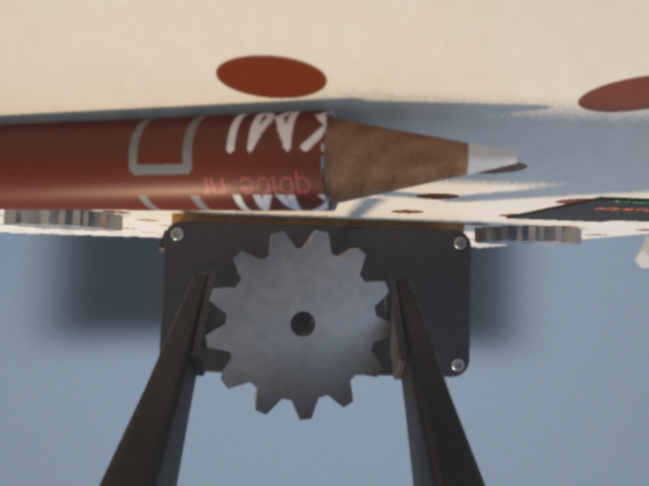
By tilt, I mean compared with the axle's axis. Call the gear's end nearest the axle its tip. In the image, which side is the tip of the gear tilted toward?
Left
